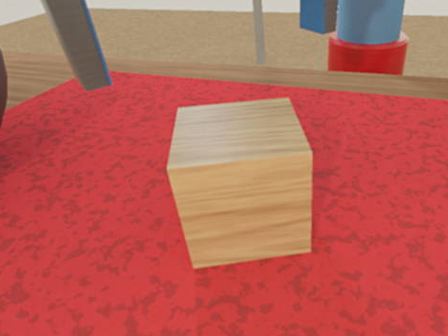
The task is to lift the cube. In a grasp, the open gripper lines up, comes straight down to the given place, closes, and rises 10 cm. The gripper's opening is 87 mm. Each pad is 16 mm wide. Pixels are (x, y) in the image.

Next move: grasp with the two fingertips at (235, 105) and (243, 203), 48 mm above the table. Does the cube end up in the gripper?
Yes.
